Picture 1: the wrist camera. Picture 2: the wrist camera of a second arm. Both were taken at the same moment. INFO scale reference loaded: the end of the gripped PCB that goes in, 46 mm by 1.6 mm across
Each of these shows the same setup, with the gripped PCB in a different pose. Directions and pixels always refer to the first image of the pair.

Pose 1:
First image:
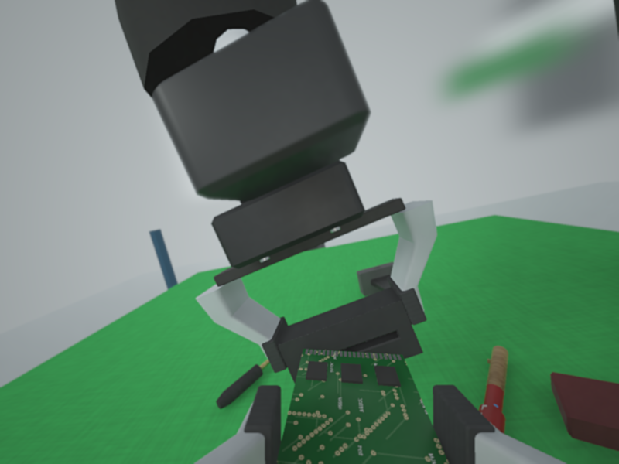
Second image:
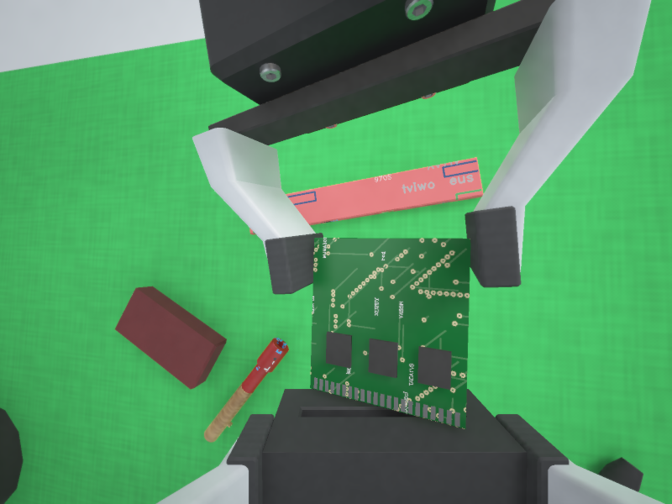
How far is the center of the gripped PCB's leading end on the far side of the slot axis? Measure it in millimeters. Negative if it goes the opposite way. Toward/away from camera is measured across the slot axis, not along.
0

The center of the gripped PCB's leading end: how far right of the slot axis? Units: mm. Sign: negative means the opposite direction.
1

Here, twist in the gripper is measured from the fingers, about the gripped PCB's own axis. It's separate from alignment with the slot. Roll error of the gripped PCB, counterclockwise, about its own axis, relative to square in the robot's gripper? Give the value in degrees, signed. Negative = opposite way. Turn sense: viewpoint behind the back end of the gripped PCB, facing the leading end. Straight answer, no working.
1

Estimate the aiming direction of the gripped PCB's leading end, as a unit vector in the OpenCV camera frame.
[0.12, -0.12, 0.98]

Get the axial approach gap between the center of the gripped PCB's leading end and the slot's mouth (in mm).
2

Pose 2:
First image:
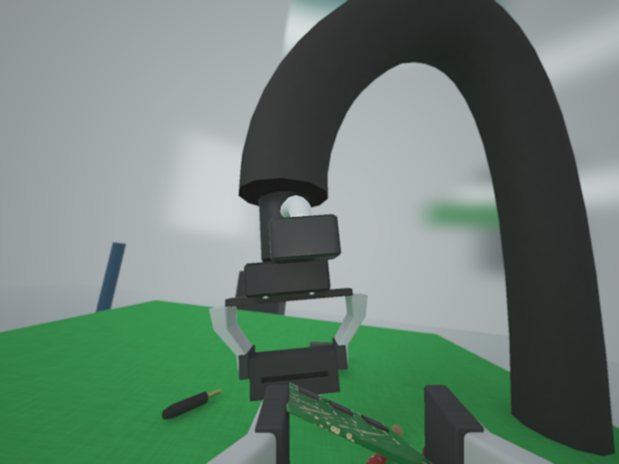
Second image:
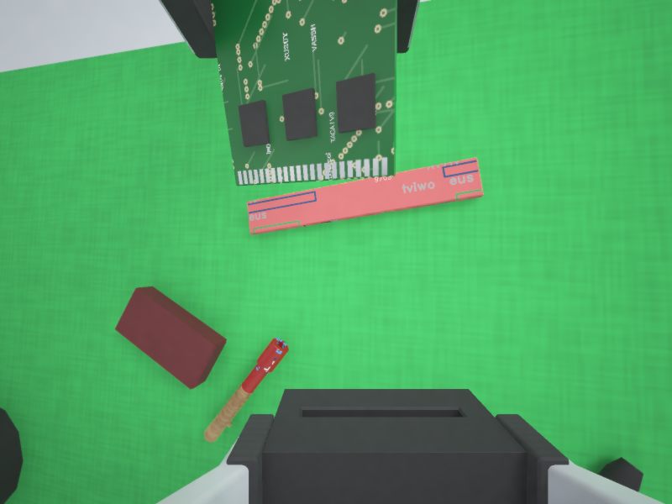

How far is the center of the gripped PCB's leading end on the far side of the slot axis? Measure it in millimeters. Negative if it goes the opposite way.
-9

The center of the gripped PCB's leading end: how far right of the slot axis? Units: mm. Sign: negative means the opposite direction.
22

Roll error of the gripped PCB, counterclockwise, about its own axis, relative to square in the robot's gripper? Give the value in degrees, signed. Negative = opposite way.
-21

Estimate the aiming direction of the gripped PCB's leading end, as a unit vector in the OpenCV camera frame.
[-0.06, 0.45, 0.89]

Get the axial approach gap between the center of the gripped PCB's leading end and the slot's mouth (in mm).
66

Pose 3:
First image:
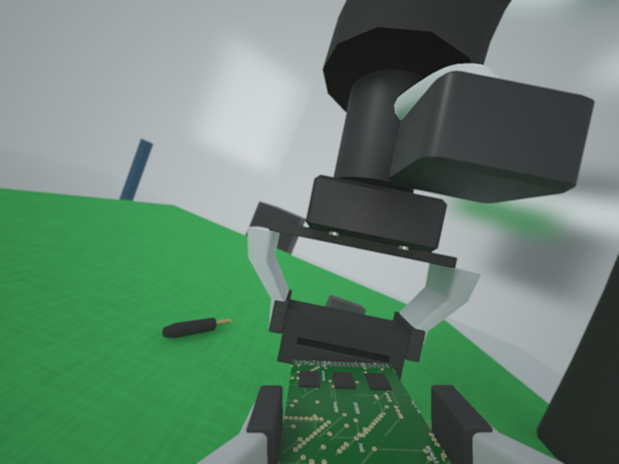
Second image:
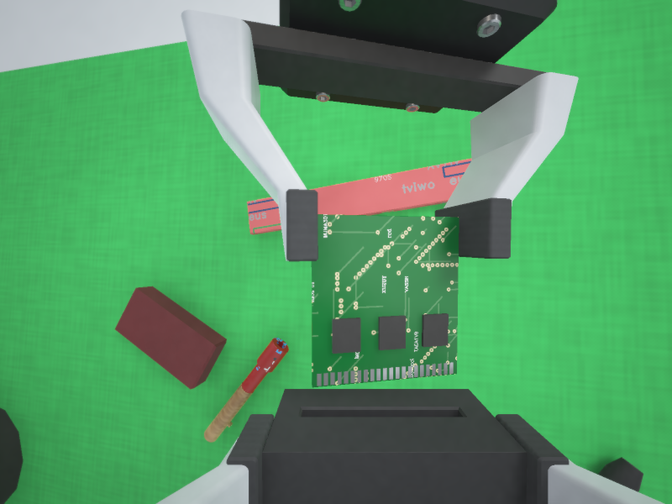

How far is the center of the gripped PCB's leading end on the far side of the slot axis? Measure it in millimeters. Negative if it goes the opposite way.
1

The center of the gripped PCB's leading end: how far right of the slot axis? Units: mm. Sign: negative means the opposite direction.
-3

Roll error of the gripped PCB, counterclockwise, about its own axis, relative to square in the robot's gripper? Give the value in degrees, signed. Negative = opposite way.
-2

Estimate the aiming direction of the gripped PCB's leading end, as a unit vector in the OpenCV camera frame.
[0.00, 0.01, 1.00]

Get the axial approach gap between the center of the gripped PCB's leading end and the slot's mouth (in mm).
9

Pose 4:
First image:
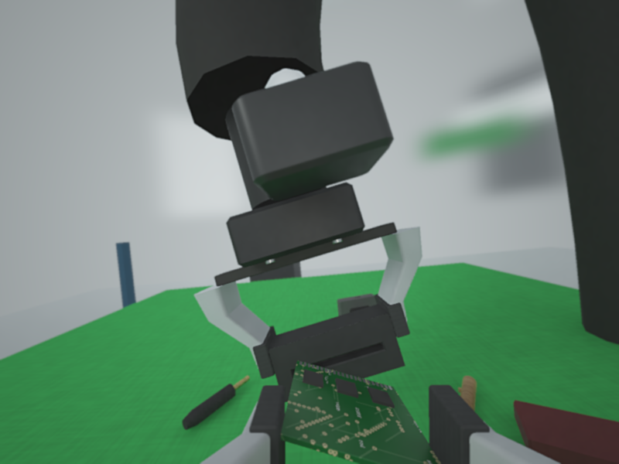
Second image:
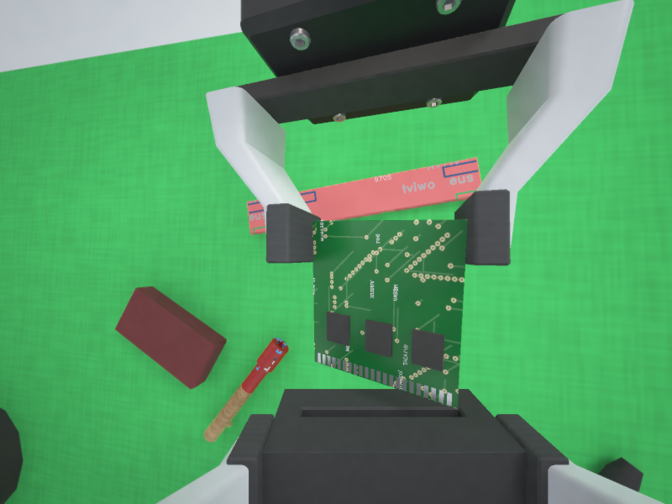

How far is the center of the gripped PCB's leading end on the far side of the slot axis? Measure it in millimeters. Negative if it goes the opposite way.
4

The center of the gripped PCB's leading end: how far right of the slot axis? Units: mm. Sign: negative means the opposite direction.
1

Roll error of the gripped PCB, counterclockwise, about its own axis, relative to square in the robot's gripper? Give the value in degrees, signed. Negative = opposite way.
-14

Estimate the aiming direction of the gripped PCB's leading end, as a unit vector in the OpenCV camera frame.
[0.04, 0.15, 0.99]

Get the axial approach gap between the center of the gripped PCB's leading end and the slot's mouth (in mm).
7
